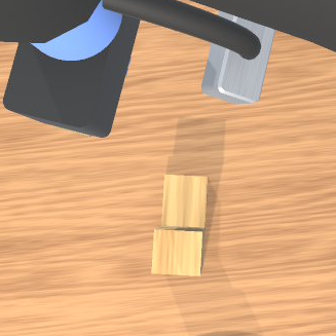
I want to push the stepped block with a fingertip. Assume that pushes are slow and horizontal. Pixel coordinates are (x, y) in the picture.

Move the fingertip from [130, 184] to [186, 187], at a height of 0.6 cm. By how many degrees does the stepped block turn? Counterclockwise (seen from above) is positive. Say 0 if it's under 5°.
-30
